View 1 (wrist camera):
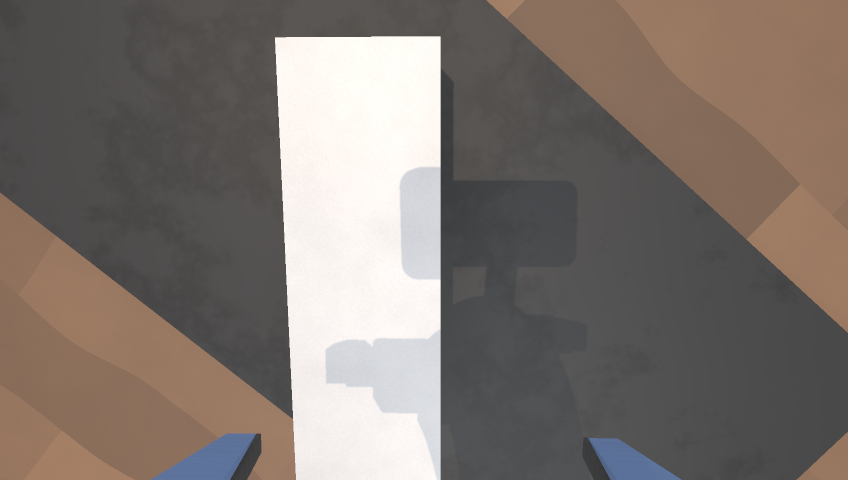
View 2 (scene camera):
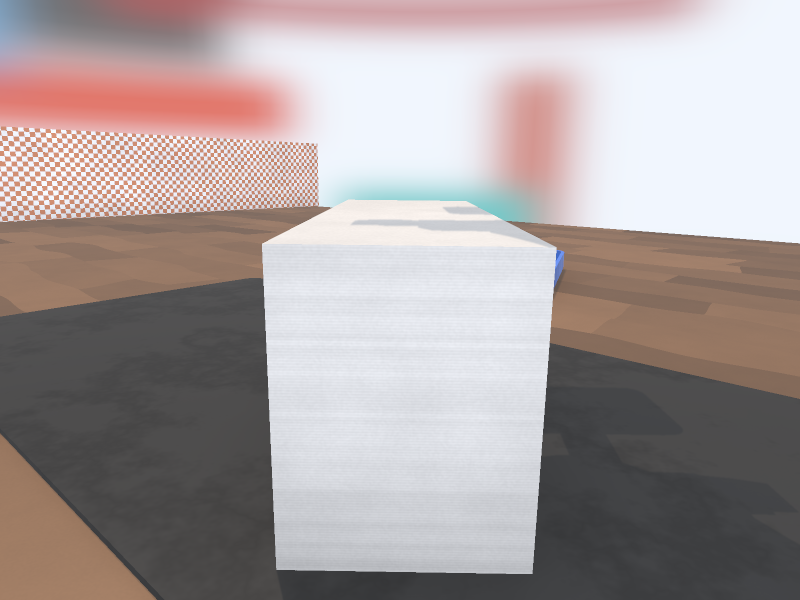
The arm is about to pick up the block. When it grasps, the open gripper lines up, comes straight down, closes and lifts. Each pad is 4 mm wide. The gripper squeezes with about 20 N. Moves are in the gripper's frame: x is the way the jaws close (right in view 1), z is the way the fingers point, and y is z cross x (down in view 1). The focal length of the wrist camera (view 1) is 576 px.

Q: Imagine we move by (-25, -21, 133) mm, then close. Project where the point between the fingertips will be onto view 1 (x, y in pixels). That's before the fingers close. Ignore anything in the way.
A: (367, 237)

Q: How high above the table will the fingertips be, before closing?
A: 55 mm

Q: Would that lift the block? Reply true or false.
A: true

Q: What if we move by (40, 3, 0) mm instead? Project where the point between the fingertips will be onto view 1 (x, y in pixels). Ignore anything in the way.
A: (611, 460)

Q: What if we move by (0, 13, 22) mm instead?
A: (422, 447)

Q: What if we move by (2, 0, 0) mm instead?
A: (433, 444)

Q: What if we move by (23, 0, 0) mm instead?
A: (532, 446)

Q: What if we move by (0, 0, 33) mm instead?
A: (422, 380)

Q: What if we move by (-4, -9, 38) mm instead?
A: (408, 339)
